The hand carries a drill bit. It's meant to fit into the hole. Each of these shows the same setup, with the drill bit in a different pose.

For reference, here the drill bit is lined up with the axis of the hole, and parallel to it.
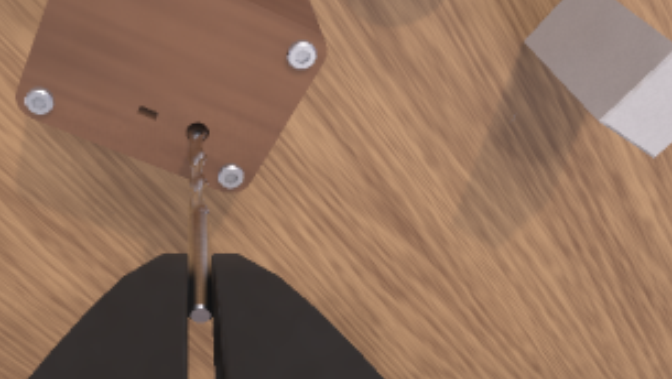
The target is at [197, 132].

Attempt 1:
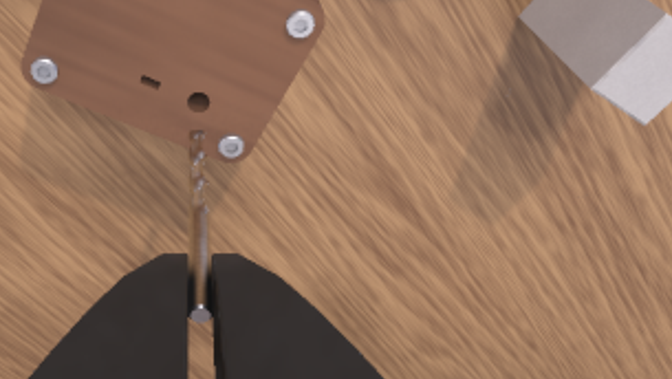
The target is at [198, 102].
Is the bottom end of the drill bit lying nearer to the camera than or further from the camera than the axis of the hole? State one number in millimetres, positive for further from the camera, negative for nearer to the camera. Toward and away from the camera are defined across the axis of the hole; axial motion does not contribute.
3.9
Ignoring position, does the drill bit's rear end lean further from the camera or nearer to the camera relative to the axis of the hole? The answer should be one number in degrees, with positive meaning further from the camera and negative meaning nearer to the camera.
0
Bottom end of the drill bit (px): [197, 133]

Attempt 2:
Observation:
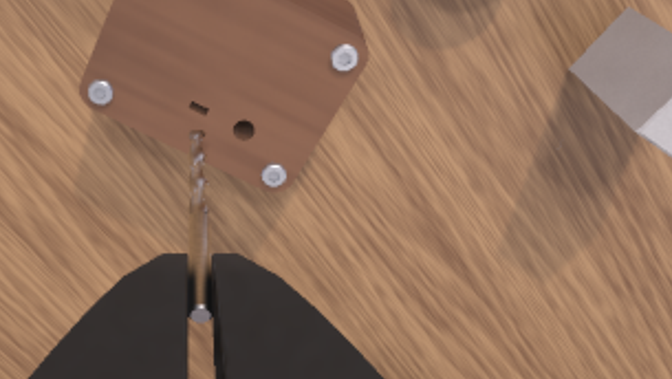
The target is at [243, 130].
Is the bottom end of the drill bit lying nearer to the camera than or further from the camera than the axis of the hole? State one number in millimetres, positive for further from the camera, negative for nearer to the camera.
-2.3
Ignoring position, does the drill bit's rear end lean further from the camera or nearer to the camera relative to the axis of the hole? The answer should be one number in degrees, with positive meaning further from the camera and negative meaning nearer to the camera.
5
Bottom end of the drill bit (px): [197, 133]

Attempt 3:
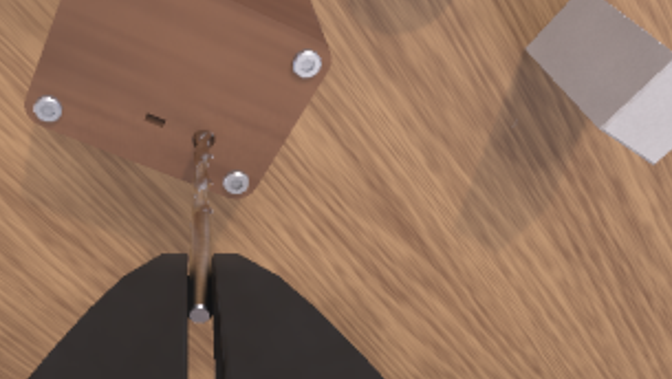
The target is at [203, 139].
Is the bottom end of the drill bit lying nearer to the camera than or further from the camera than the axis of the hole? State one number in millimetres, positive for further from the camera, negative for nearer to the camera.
-2.5
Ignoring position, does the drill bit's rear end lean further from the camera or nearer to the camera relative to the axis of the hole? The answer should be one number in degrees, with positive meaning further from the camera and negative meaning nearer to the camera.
0
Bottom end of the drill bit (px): [203, 133]

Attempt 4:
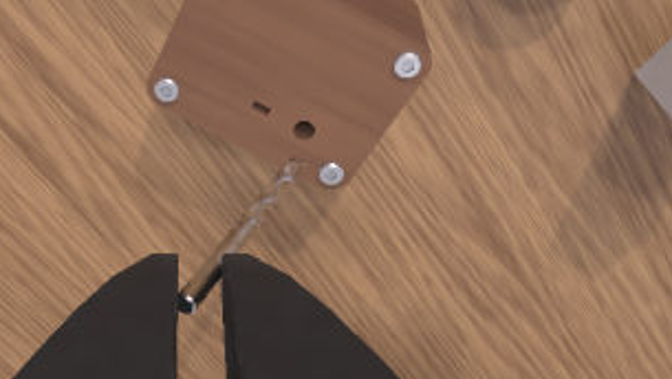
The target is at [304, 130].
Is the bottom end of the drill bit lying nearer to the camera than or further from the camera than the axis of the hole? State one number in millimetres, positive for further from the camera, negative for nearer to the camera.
-2.3
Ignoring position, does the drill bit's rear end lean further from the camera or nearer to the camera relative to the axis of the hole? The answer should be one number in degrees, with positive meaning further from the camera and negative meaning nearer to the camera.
-3
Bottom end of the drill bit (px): [297, 161]

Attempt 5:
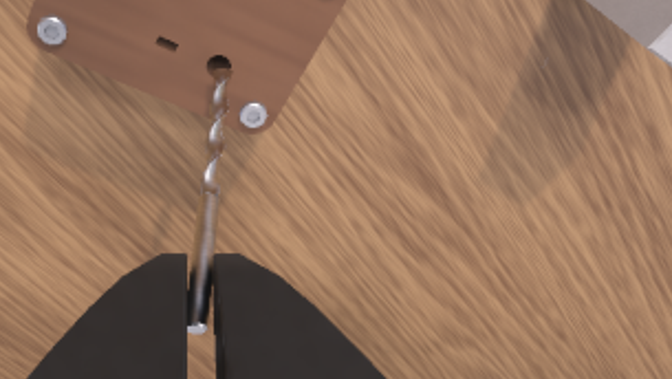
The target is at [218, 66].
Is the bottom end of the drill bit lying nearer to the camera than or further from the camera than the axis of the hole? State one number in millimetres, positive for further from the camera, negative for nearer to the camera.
-0.6
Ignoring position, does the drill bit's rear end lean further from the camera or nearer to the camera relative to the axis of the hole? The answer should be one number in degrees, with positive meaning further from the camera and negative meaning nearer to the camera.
20
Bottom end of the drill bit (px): [223, 71]

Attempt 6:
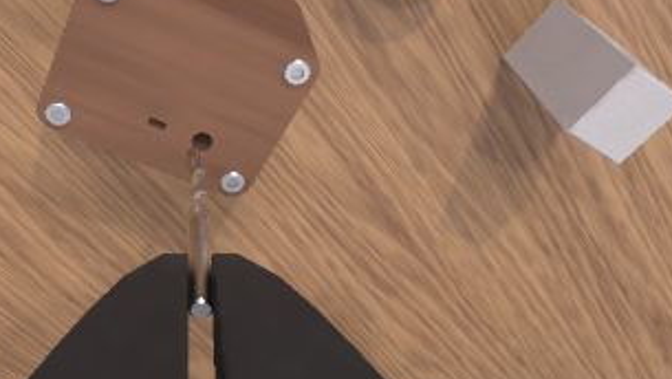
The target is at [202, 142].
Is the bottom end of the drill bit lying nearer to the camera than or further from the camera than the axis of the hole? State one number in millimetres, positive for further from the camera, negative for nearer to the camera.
-5.0
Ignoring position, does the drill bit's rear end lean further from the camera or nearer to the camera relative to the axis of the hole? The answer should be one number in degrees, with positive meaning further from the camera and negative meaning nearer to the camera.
-5
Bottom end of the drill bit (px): [195, 151]

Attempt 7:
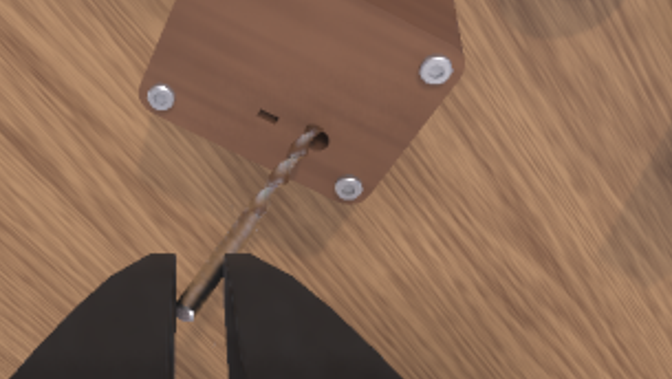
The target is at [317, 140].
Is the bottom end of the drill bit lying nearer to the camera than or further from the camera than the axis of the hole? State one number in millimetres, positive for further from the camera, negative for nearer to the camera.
-3.6
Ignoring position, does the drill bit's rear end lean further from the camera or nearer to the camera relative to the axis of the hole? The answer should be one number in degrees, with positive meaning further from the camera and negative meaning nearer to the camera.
4
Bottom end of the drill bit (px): [314, 128]
